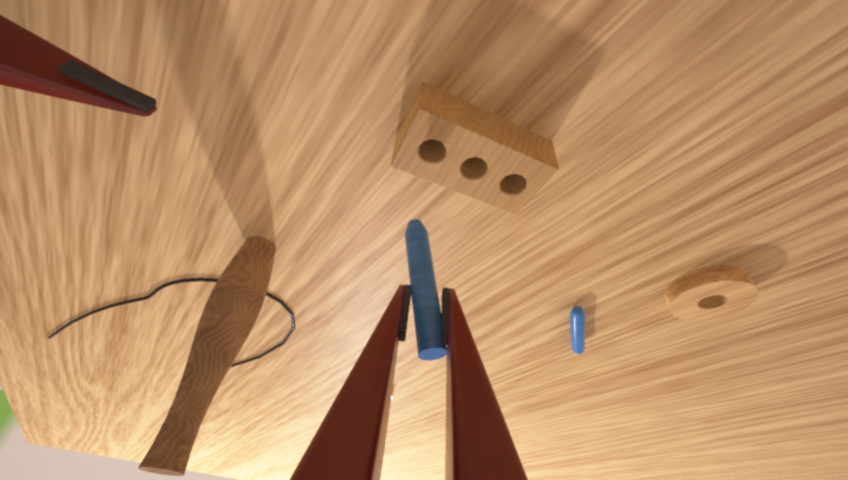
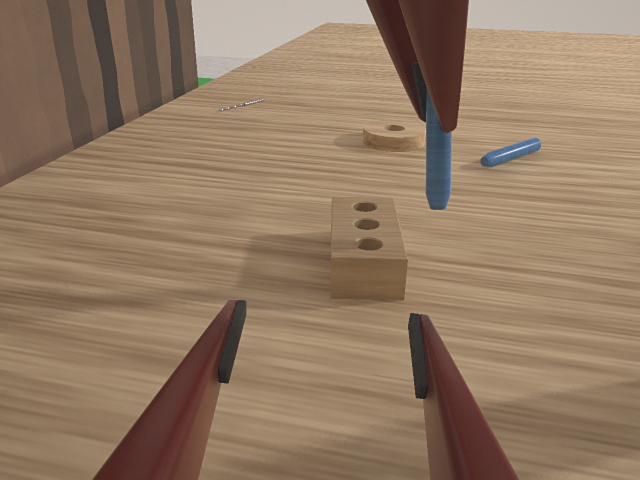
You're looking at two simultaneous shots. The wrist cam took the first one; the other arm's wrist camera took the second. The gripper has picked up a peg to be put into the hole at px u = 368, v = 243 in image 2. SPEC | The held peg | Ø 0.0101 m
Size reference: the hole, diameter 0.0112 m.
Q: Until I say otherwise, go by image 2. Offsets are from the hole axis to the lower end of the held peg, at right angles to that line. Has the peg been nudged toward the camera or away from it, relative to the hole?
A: Away from it
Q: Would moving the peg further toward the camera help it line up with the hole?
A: Yes
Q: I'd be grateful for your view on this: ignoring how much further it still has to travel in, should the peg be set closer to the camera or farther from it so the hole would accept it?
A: closer
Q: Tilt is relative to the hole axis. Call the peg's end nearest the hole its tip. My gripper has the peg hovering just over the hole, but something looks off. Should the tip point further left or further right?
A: Further left.
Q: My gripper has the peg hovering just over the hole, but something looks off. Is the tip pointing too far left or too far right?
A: Too far right.
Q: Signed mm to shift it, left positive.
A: 27.2 mm
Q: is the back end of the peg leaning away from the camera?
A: yes
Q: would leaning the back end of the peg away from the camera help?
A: no
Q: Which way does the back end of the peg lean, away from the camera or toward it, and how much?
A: Away from the camera, 9.3 degrees.
